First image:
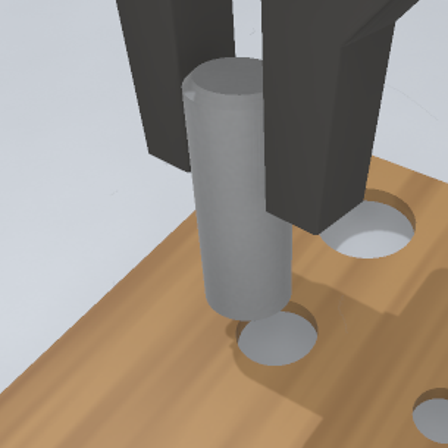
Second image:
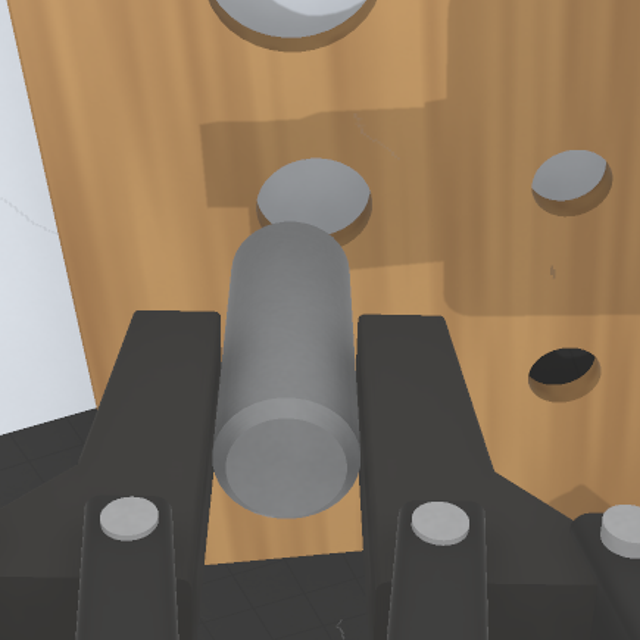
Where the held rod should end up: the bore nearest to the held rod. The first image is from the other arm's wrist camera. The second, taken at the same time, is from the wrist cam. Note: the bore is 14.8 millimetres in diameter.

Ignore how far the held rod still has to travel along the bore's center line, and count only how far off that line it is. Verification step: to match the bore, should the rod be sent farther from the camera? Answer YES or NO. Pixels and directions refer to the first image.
NO
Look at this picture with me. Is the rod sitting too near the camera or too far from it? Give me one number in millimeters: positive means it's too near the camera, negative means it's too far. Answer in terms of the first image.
-0.8 mm
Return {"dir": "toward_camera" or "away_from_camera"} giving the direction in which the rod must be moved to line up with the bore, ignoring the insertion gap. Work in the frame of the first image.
{"dir": "toward_camera"}
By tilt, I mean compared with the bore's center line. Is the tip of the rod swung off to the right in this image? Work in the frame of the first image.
No.
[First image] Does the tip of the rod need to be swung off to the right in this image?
Yes.
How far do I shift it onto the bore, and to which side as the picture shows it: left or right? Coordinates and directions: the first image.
4.0 mm to the right
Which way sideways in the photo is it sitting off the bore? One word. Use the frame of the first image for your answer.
left
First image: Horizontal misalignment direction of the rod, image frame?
left
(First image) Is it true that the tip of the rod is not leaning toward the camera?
No
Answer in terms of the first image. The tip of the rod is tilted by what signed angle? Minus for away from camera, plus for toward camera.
+8°
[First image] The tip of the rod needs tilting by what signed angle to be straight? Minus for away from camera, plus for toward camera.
-8°
